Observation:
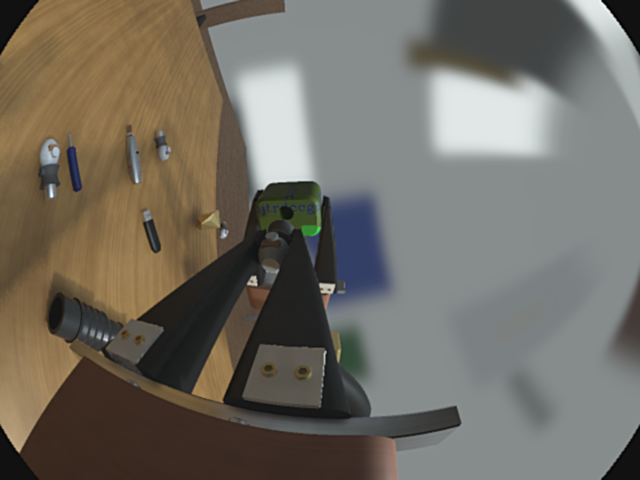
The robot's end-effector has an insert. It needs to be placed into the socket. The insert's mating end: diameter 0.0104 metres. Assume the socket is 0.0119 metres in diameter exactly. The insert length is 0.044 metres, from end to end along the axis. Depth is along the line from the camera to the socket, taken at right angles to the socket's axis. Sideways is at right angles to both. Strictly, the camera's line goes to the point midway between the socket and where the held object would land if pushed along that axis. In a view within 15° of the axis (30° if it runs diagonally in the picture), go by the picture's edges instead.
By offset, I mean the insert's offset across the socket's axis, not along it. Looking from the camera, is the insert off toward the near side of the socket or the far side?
Far side
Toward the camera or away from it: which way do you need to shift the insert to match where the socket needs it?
Toward
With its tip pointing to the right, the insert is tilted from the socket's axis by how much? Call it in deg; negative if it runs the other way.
1
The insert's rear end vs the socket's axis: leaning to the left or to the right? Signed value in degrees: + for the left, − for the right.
1
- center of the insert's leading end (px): (284,225)
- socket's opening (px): (285,213)
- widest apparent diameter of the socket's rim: 16 px
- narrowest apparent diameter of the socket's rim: 14 px
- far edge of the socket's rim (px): (283,219)
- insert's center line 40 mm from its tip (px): (271,261)
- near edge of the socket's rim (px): (288,206)
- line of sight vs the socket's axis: 29°
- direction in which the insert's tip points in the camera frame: [0.04, -0.56, 0.83]
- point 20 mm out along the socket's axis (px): (281,227)
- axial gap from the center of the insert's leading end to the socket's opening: 11.2 mm
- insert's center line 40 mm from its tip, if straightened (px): (273,261)
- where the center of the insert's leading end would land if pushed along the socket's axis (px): (286,217)
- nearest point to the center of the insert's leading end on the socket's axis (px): (283,220)
